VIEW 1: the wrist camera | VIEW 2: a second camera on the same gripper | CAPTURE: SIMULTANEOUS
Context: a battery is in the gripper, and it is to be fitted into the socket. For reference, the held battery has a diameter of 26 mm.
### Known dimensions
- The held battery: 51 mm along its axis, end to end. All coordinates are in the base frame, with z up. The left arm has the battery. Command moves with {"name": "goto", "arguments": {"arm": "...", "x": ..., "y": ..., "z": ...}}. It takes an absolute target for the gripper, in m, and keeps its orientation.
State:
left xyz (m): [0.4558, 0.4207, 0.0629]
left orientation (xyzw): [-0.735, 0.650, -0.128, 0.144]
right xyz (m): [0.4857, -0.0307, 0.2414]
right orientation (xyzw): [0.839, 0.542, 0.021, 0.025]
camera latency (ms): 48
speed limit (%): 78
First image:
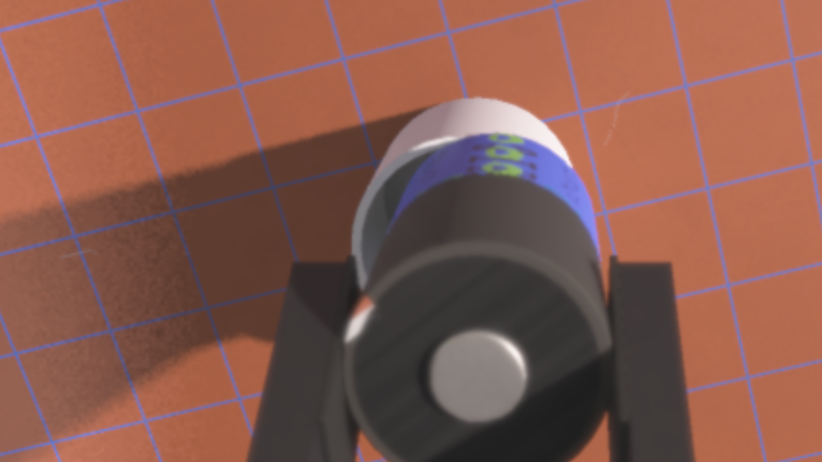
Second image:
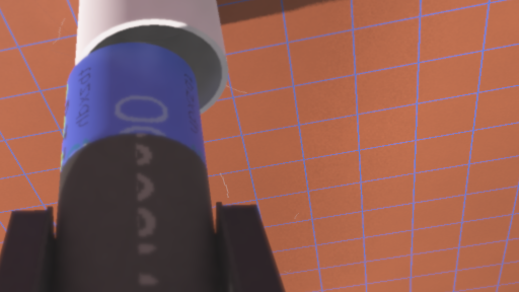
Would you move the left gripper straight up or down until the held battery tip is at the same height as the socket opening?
{"name": "goto", "arguments": {"arm": "left", "x": 0.4558, "y": 0.4207, "z": 0.0628}}
